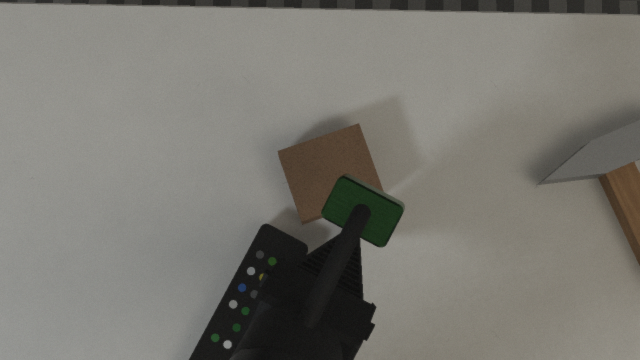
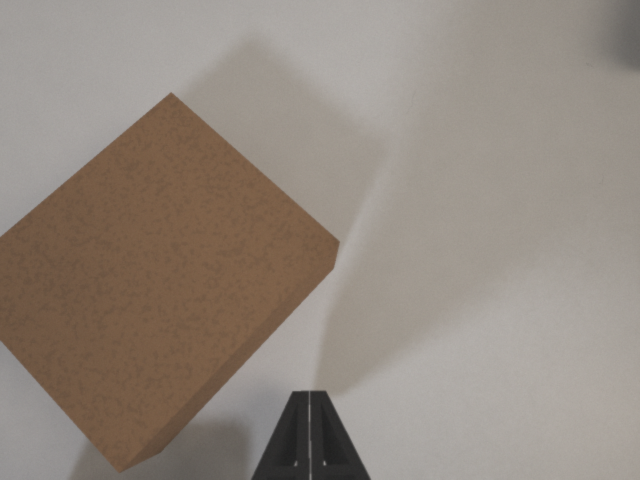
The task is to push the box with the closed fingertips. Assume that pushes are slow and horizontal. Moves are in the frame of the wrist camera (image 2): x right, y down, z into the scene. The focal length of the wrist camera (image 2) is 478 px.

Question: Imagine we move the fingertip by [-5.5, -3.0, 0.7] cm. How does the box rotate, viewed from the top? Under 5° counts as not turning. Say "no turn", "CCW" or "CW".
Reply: CW

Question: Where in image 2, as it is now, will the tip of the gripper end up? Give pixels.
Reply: [118, 303]

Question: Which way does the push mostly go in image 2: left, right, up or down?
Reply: left

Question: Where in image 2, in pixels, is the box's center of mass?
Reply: [165, 274]

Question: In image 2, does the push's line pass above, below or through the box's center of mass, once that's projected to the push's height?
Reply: Below it
